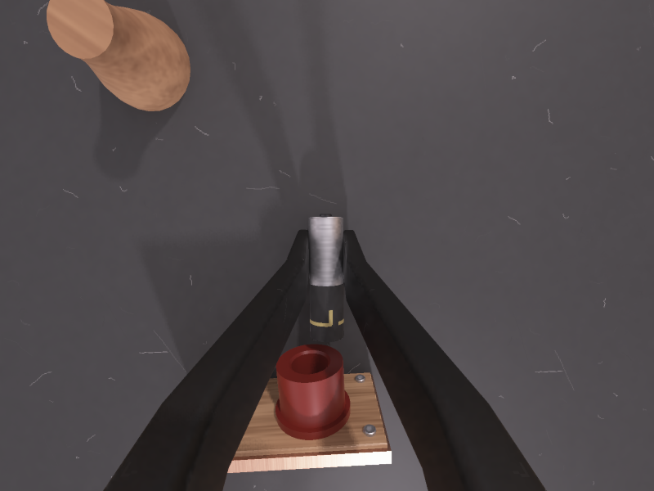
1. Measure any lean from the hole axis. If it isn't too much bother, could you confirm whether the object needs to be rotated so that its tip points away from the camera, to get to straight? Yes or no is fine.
Yes

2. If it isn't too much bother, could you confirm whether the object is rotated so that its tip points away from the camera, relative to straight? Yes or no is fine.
No

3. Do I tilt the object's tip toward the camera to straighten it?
No.

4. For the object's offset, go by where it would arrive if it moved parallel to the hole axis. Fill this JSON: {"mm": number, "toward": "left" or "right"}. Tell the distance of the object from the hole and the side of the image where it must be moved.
{"mm": 8, "toward": "left"}

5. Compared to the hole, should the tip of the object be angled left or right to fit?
Right.

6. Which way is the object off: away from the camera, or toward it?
away

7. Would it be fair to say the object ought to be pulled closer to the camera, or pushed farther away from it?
pulled

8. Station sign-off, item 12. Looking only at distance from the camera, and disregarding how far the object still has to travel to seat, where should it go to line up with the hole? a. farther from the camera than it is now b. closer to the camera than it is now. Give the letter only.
b
